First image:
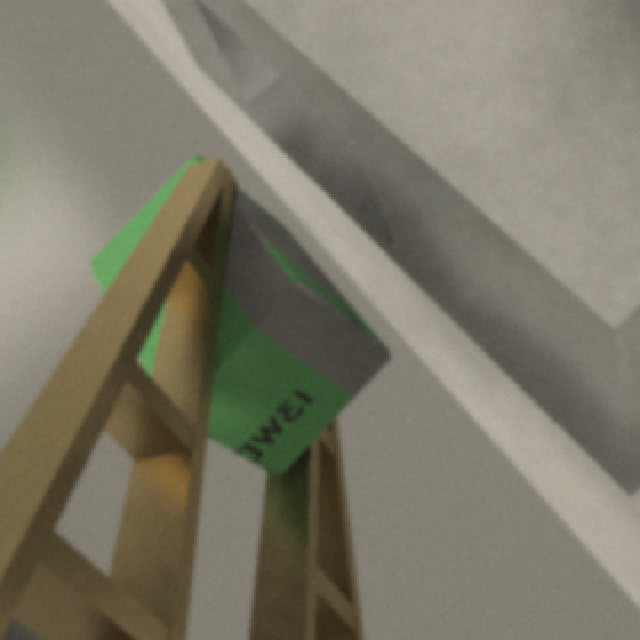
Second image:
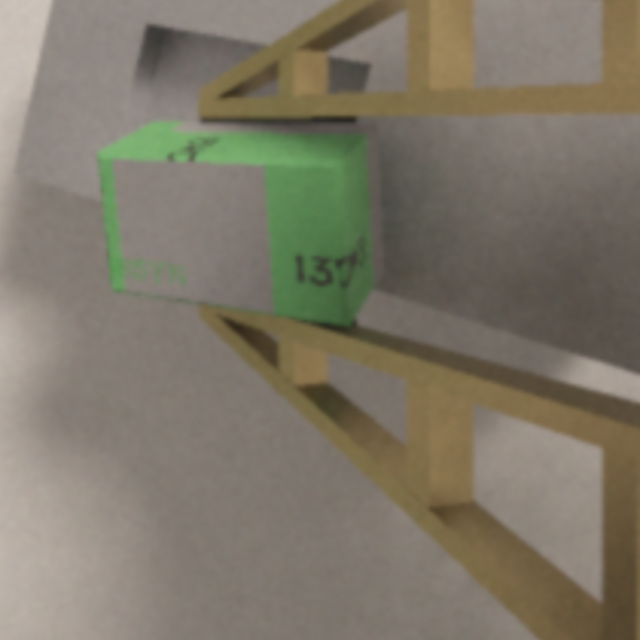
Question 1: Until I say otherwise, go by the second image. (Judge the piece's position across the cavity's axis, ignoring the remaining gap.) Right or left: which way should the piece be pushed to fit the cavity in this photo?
It should be pushed to the left.
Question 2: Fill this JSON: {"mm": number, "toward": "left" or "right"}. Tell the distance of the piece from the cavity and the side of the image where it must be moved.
{"mm": 7.4, "toward": "left"}
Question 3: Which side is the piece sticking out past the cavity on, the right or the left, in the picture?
right
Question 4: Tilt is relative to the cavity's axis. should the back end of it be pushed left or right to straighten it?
right
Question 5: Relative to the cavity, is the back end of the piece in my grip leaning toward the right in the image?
No
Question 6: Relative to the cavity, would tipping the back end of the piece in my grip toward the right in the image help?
Yes
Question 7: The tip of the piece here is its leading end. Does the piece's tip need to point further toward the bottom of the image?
Yes
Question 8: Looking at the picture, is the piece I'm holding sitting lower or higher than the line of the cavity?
lower
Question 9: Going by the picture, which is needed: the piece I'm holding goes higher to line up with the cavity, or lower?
higher
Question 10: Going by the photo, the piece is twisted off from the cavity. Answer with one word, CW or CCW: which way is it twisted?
CCW
